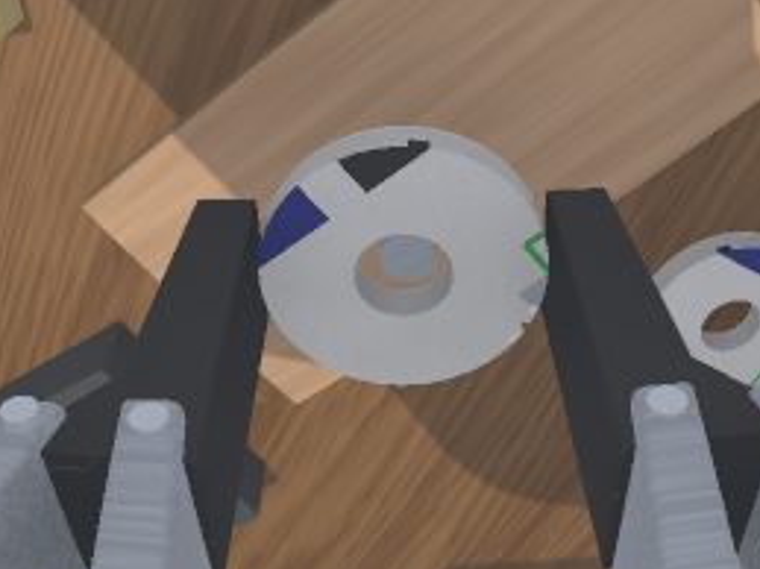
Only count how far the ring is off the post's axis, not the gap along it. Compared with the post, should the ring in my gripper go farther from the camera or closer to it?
It should go farther from the camera.

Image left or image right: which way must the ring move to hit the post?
Image right
